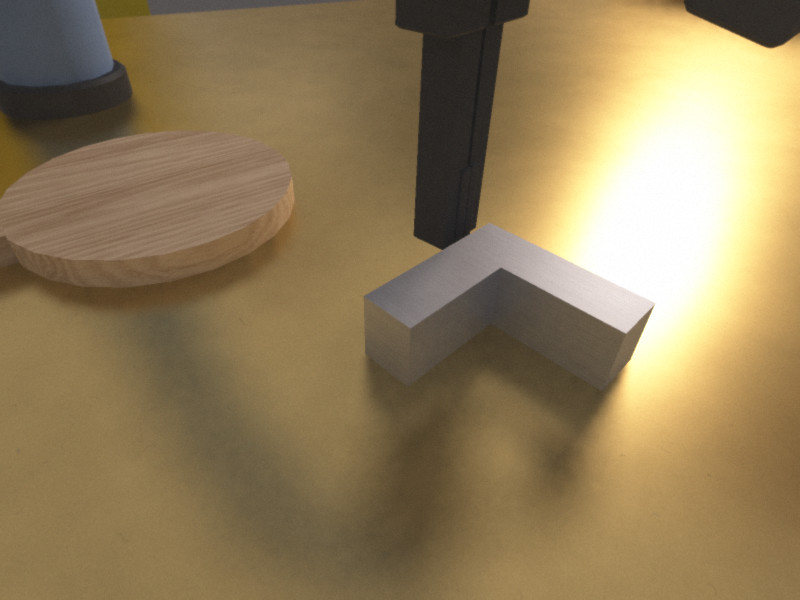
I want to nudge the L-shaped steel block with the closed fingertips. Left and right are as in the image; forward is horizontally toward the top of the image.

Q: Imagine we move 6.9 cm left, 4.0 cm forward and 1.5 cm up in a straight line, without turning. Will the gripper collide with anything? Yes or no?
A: No
